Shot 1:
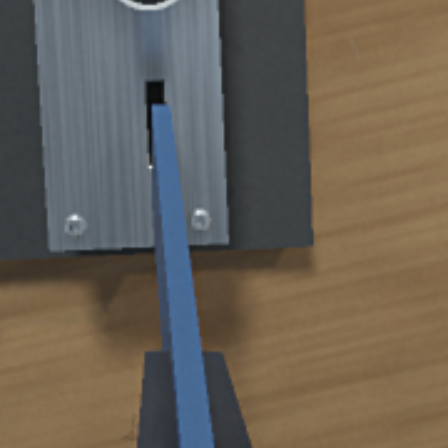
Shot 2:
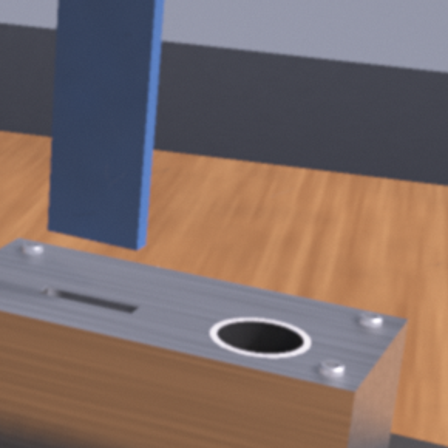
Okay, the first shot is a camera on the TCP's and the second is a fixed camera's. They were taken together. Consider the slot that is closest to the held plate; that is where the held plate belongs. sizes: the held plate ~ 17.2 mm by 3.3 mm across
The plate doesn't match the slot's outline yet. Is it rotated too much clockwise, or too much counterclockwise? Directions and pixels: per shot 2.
It's rotated too much clockwise.
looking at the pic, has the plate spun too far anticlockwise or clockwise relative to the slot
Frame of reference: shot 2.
clockwise
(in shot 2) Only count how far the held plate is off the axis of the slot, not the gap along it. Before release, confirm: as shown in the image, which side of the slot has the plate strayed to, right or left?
Right
